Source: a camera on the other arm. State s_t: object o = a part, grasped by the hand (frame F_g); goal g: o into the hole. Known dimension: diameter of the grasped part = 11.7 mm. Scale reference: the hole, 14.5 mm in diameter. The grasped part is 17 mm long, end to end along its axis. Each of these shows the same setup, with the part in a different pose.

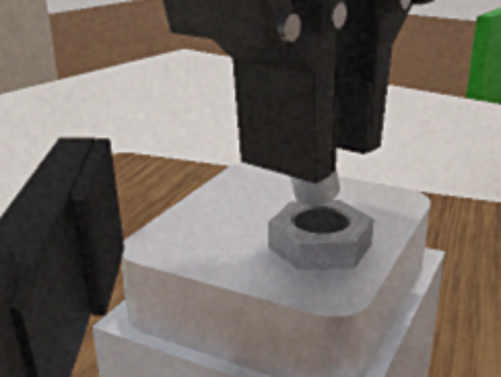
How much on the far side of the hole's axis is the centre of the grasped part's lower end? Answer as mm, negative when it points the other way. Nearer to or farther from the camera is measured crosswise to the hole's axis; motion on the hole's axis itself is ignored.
-1.0
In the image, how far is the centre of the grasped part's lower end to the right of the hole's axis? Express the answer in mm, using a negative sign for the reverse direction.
-1.4
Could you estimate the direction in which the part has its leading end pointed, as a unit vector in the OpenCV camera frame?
[0.22, 0.71, 0.66]

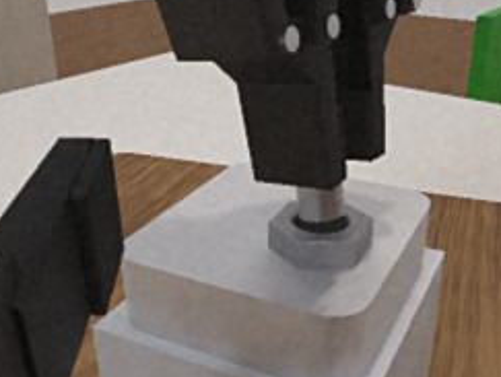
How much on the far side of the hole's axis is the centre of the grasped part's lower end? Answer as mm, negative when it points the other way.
-2.6
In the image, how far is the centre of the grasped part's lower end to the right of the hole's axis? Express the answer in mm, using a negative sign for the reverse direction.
0.1
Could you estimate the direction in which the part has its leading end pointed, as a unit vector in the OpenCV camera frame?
[0.13, 0.93, 0.35]

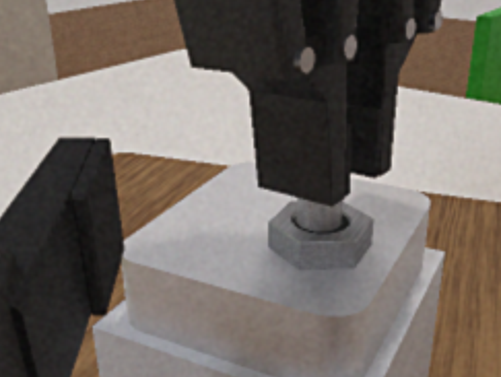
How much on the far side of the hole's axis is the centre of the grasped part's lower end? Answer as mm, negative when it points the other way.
-1.5
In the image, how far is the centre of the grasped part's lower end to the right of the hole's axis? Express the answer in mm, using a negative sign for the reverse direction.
-0.7
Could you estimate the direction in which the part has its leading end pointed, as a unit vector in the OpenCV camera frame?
[-0.02, 0.88, 0.47]

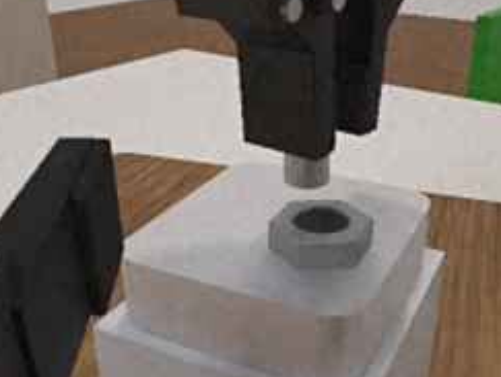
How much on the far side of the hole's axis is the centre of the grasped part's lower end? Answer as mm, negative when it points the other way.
2.3
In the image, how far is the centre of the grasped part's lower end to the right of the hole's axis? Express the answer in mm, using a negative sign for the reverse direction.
-4.1
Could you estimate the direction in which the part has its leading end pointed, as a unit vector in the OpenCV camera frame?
[0.01, 0.90, 0.43]
